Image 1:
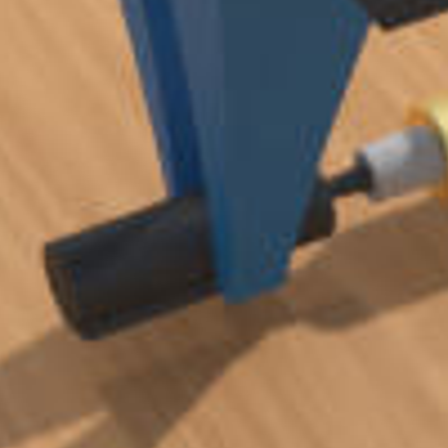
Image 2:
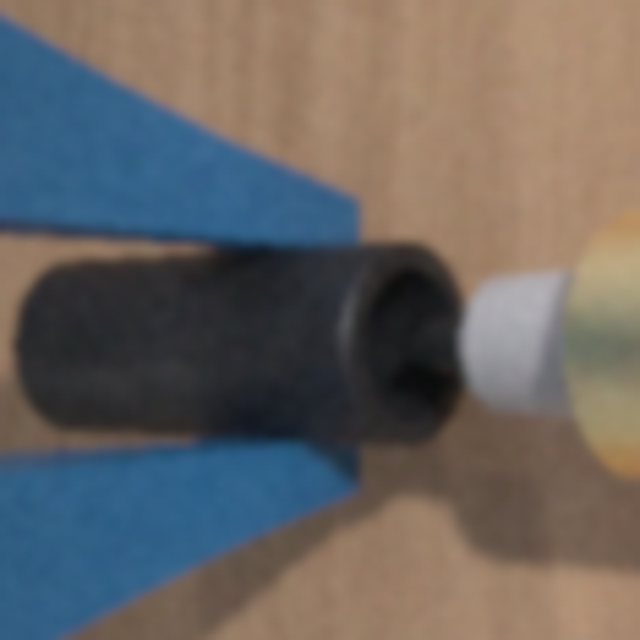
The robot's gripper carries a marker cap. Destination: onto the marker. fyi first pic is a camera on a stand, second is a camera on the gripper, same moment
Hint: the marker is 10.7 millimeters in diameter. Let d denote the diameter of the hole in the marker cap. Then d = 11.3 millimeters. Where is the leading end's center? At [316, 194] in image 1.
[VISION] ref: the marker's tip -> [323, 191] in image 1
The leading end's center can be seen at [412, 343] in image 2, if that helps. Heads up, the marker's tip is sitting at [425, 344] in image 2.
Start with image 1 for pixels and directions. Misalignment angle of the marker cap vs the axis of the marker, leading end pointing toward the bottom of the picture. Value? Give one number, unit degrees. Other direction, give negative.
0

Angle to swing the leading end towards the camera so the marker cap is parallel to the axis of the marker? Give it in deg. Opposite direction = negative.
0
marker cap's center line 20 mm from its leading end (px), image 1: [207, 233]
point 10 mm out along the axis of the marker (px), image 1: [270, 211]
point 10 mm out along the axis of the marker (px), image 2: [336, 344]
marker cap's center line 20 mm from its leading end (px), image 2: [246, 344]
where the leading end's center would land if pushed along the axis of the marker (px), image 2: [425, 343]
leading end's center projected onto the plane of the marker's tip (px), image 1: [323, 191]
